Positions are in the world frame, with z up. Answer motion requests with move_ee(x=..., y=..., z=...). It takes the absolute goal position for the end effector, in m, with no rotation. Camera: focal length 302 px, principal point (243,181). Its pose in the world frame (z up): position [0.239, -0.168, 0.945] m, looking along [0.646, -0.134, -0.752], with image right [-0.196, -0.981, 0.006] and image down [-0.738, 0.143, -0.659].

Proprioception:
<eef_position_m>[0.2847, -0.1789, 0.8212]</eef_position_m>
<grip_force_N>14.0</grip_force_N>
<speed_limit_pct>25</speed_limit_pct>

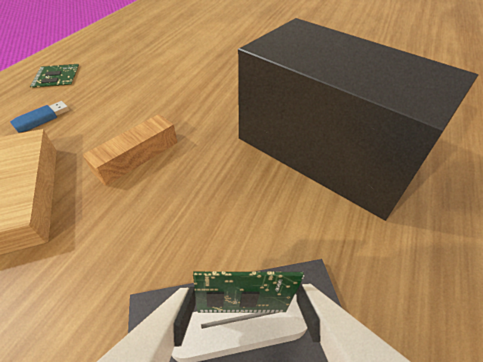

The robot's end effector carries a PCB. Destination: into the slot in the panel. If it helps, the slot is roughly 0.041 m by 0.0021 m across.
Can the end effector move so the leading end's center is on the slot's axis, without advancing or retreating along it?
move_ee(x=0.2837, y=-0.1798, z=0.8212)
